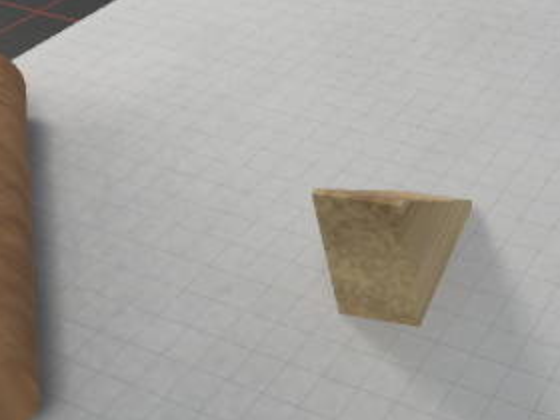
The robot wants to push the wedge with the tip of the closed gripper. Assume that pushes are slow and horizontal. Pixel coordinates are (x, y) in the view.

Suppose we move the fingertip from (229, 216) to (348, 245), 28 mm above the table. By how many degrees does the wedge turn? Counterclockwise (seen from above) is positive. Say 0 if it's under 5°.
27
